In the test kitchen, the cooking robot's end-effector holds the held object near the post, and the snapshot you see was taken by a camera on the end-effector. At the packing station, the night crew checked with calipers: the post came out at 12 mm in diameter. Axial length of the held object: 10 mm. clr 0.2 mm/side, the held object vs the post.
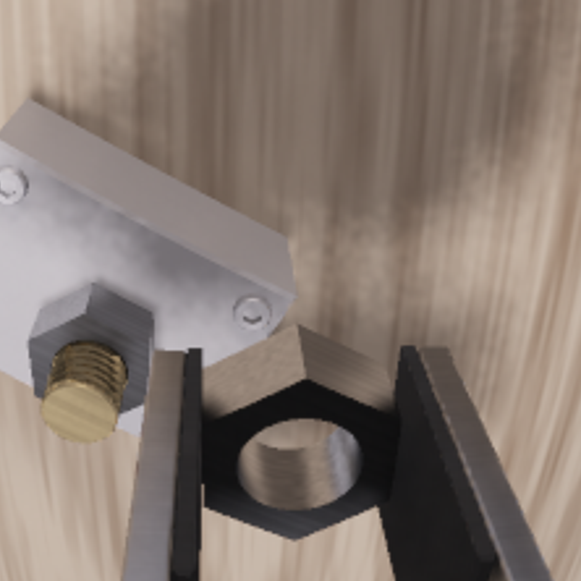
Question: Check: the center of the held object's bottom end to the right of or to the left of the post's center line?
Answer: Right
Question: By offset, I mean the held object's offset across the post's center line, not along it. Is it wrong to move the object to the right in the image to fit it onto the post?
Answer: Yes
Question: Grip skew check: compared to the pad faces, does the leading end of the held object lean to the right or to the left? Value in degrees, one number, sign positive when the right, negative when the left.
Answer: 0
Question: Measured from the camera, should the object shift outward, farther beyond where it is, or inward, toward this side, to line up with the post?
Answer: Outward
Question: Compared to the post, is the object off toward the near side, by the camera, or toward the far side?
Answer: Toward the near side, 22.5 mm.
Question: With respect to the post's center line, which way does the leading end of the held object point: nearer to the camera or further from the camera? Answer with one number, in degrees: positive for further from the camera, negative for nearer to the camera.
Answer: 1
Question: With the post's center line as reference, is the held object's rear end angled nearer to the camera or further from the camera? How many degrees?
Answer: 1° nearer
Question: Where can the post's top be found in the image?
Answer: (78, 415)
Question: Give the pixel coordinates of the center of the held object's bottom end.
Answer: (292, 406)
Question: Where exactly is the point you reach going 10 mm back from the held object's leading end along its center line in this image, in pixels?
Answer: (299, 465)
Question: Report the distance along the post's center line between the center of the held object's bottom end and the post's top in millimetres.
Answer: 22.4 mm
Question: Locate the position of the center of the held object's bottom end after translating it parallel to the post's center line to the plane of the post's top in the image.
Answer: (279, 304)
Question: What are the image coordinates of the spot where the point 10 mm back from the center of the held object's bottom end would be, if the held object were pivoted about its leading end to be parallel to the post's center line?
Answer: (299, 466)
